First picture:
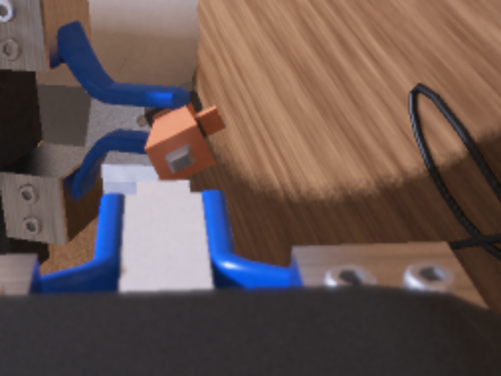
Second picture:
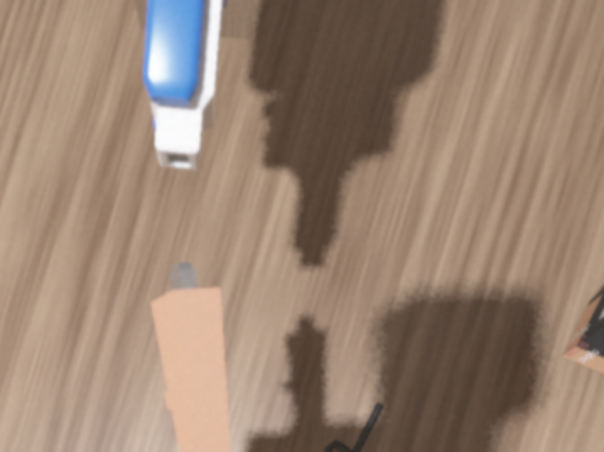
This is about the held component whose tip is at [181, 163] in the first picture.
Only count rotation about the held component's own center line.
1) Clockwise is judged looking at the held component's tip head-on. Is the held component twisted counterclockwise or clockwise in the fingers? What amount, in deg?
Counterclockwise, 24°
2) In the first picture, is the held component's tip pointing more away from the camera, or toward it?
Toward
